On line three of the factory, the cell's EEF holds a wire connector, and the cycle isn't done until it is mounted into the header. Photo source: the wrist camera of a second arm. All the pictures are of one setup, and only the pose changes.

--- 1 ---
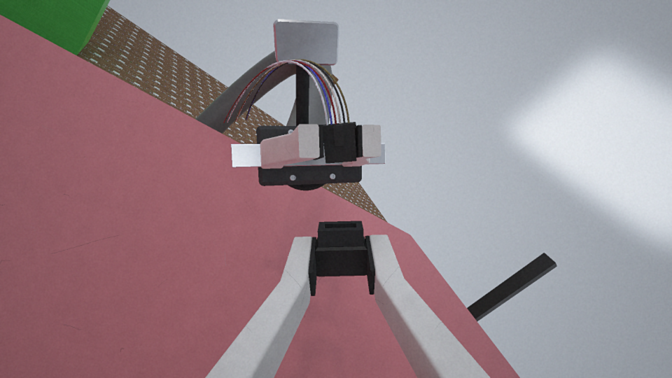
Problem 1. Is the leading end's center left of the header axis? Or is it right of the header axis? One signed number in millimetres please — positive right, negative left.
1
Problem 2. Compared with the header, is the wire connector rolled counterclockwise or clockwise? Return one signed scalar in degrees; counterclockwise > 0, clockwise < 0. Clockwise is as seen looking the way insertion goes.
0
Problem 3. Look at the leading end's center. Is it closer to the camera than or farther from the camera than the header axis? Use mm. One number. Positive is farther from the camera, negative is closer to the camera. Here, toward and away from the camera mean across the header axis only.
12
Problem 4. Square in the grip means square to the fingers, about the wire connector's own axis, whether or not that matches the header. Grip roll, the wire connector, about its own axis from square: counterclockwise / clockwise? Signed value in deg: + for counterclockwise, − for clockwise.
-13
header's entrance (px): (340, 225)
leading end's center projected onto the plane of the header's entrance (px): (342, 216)

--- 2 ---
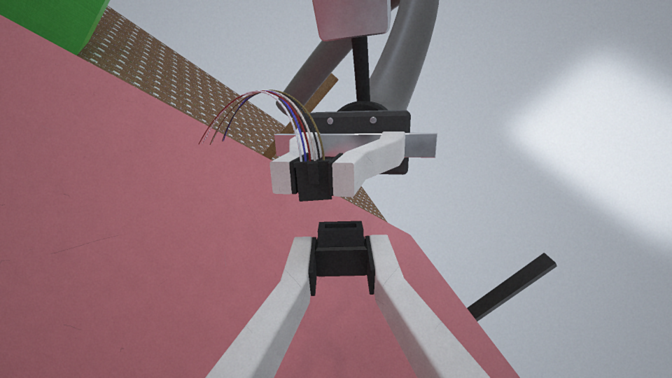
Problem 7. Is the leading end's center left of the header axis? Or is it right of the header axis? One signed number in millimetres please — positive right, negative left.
-11
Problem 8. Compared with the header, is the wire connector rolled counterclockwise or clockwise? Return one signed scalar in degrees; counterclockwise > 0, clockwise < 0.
3
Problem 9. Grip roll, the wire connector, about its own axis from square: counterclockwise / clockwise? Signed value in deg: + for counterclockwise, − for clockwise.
16
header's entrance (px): (340, 225)
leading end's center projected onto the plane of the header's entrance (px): (317, 226)

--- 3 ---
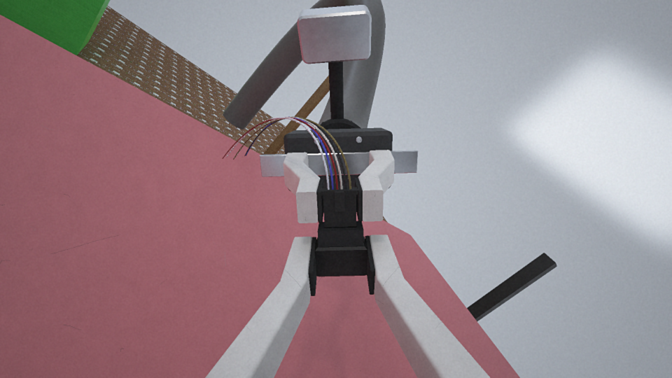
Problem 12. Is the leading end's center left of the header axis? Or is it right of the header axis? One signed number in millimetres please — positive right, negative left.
0
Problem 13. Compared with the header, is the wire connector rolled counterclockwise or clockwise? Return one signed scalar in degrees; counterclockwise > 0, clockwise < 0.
0
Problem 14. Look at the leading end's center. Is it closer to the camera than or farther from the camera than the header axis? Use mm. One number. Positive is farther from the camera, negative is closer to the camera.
0
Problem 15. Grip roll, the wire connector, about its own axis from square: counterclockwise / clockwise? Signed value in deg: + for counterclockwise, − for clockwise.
0
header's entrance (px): (340, 225)
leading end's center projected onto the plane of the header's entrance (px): (340, 225)

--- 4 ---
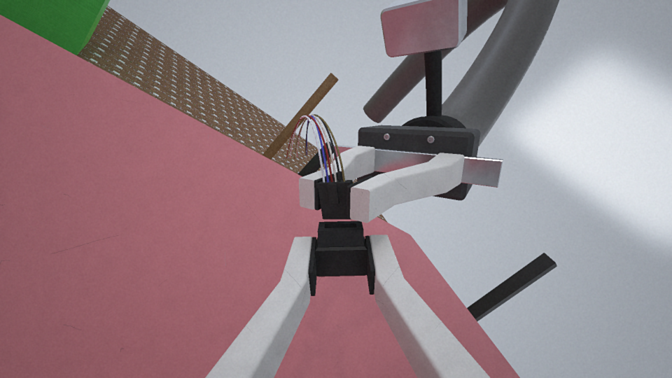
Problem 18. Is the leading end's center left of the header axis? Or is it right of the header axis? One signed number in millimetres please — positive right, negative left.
-1
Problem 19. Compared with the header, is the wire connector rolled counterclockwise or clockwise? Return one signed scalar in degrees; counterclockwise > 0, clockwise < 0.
-18
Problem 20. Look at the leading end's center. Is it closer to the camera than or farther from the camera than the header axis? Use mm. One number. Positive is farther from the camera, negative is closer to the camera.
2
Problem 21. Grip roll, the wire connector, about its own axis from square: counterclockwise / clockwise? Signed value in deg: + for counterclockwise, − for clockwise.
14
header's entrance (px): (340, 225)
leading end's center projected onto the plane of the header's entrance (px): (338, 223)

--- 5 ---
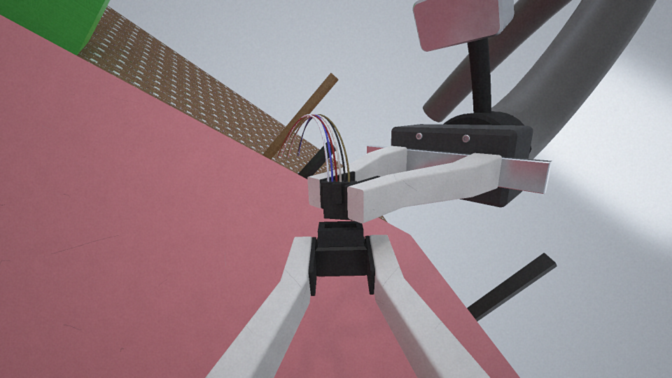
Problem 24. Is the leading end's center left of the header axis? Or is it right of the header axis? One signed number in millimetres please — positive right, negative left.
0
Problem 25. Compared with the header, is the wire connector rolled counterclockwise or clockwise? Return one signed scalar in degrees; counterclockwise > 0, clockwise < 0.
-15
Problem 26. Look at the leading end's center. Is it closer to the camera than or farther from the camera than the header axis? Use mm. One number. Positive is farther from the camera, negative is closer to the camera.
2
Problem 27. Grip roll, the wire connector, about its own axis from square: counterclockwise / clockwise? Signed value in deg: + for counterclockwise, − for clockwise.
30
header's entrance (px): (340, 225)
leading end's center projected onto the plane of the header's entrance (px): (340, 223)

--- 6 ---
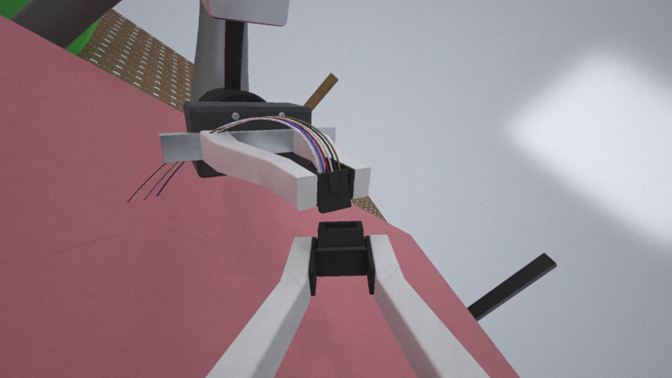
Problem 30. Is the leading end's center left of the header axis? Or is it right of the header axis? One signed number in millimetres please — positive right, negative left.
-2
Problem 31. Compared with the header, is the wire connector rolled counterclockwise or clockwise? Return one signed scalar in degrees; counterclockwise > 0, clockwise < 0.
23
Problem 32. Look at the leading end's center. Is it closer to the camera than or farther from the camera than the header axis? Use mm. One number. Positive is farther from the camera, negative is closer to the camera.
0
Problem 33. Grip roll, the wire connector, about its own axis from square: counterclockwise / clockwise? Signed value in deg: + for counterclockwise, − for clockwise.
-11
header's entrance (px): (340, 225)
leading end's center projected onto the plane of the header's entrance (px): (335, 225)

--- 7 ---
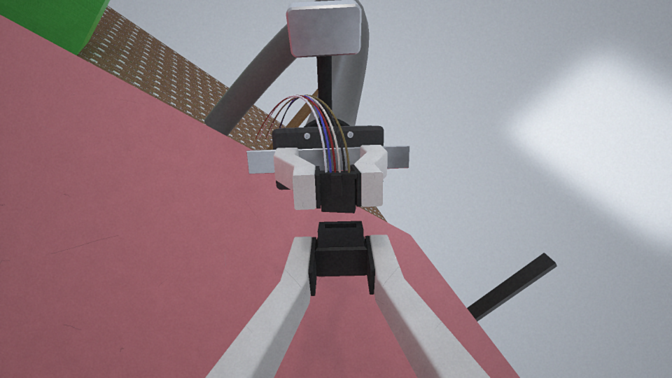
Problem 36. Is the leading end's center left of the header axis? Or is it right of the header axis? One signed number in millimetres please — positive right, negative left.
-1
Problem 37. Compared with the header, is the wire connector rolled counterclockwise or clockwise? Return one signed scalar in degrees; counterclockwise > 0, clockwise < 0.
-10
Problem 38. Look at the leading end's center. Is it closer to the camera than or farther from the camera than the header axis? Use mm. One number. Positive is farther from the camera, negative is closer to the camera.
-5
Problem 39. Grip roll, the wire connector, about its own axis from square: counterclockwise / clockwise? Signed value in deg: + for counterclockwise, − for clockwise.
-14
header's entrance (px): (340, 225)
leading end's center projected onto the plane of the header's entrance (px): (339, 230)

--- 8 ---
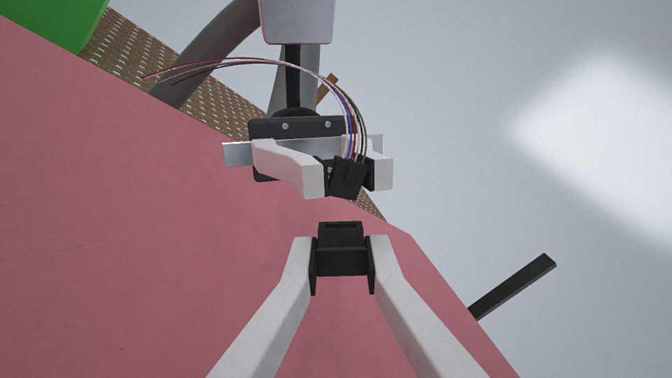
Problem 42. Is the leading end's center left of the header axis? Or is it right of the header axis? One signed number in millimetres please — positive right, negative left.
0
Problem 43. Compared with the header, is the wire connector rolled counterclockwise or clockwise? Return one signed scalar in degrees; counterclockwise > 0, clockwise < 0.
18
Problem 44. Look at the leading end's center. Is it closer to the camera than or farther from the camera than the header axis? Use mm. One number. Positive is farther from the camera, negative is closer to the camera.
2
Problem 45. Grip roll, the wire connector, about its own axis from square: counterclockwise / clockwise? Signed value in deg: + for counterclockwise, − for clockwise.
1
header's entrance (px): (340, 225)
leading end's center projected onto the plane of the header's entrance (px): (340, 223)
